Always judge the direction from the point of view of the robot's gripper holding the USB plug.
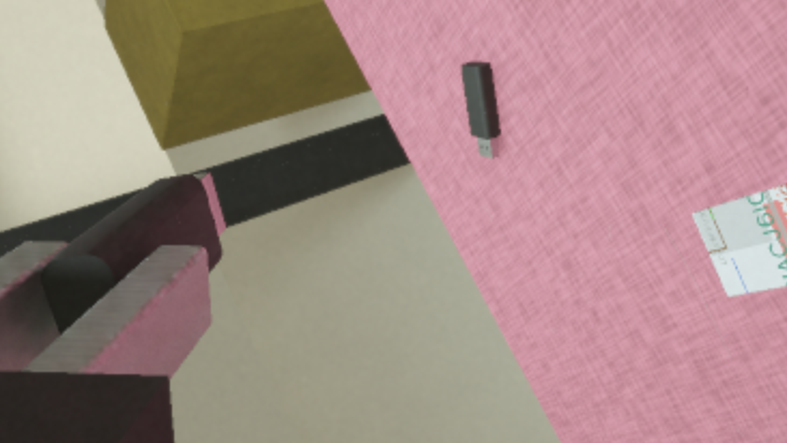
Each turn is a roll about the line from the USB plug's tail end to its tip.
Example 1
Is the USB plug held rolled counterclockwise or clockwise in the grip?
Counterclockwise
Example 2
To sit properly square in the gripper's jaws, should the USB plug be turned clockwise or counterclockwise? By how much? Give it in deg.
12° clockwise
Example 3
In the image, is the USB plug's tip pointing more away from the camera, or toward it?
Away
